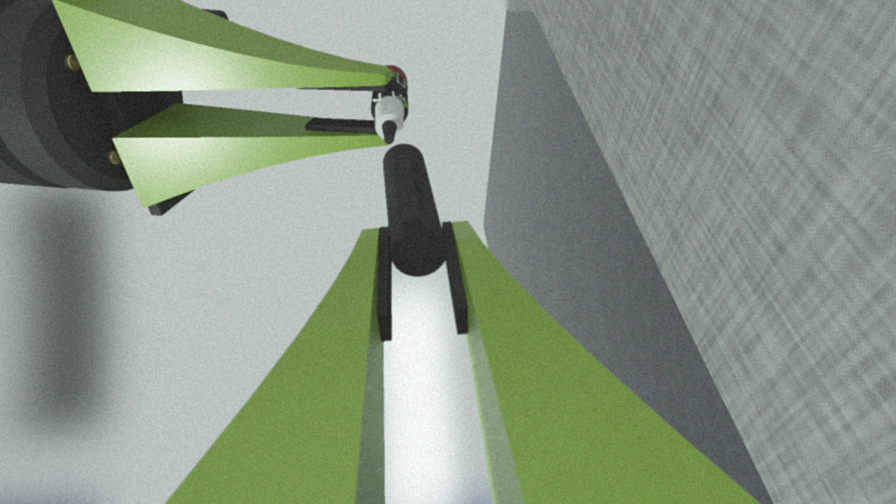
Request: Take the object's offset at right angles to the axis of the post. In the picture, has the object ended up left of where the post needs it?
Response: No
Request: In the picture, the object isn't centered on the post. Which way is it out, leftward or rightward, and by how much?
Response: Rightward, 4.1 mm
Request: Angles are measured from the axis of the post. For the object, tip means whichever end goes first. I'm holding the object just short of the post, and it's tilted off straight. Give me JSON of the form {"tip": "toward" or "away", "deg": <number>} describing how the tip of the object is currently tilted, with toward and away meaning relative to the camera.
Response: {"tip": "away", "deg": 2}
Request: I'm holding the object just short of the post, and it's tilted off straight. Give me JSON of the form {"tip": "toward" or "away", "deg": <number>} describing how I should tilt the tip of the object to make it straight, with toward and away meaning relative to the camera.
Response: {"tip": "toward", "deg": 2}
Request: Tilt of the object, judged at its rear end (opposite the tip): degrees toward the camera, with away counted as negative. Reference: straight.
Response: 2°
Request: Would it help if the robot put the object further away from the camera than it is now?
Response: No
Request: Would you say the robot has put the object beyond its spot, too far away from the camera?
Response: Yes
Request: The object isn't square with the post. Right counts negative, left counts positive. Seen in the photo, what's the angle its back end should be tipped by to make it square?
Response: 3°
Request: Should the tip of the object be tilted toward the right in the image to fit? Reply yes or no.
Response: yes
